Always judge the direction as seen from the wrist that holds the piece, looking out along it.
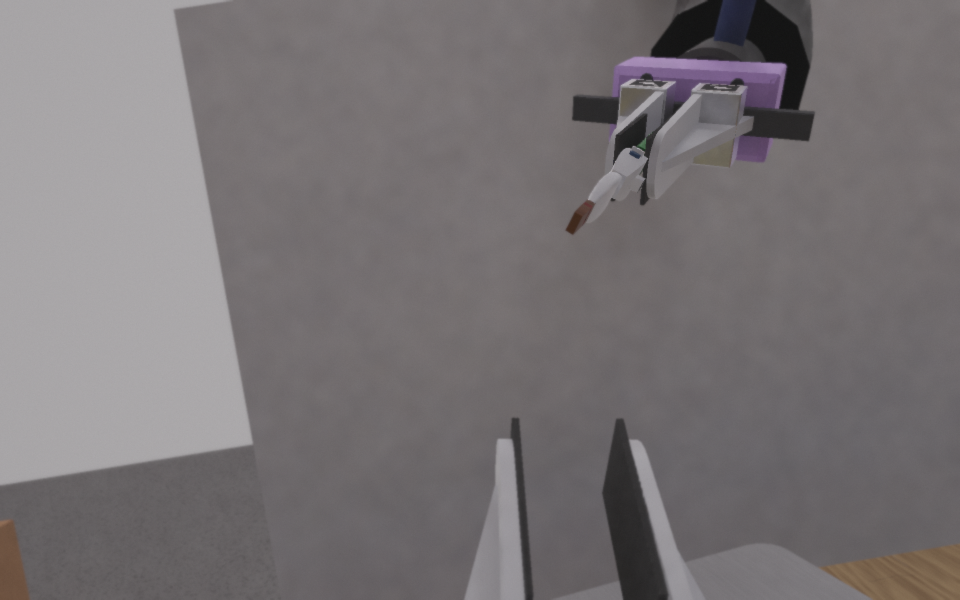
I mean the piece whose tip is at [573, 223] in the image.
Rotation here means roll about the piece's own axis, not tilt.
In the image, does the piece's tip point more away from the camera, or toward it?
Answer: toward
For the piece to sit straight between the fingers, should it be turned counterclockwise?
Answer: no
